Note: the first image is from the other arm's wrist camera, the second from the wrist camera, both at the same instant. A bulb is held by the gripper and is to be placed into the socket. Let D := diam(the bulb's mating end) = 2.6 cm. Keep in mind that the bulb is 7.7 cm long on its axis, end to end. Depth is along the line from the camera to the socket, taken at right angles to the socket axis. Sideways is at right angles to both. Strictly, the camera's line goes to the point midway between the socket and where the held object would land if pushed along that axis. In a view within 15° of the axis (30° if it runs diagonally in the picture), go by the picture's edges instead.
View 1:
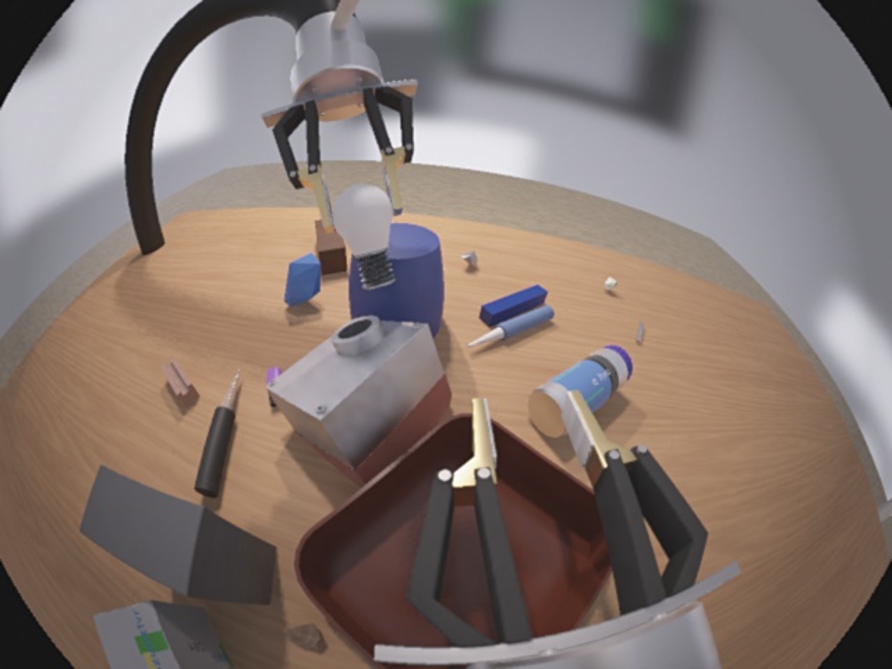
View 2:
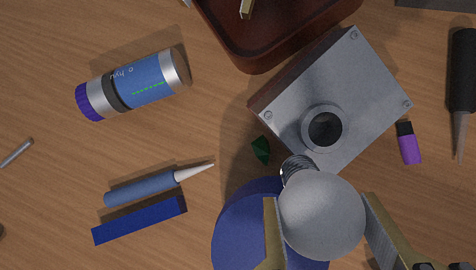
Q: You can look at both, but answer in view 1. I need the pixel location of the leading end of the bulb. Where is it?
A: [379, 284]
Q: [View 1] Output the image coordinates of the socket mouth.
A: [354, 328]
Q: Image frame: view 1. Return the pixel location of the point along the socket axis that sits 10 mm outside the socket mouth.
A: [349, 316]
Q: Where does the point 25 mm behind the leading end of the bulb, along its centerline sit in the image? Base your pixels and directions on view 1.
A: [371, 252]
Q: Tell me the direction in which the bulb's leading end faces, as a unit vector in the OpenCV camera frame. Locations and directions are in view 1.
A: [0.19, 0.91, 0.36]
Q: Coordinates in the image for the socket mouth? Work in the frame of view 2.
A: [325, 129]
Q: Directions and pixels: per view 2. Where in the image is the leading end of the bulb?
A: [297, 170]
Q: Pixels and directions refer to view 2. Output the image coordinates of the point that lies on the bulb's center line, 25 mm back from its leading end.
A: [306, 187]
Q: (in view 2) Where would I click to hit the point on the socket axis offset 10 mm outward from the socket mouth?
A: [331, 132]
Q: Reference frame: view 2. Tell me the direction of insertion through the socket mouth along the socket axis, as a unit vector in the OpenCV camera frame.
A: [-0.11, -0.20, 0.97]
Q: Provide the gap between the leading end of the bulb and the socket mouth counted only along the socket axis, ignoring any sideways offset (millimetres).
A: 17.2
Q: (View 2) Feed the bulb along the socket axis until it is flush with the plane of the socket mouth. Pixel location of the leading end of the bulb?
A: [290, 163]
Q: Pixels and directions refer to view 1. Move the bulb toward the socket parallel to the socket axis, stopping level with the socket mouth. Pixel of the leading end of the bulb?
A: [386, 304]
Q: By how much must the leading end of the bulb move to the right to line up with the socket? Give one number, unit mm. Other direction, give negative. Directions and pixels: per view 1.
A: -28.6
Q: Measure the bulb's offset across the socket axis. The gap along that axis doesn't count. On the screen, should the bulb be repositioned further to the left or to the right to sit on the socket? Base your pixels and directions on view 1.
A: It should be repositioned further to the left.
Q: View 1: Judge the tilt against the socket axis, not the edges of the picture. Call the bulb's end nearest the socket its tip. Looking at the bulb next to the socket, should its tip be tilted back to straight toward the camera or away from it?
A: Its tip should be tilted back away from the camera.
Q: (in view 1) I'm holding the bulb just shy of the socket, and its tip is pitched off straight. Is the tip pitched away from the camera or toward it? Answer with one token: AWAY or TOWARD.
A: TOWARD
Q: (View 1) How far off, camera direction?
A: 21.9 mm too far from the camera.
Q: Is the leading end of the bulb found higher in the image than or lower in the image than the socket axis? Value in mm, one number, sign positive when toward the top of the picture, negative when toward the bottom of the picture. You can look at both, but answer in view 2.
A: -25.4
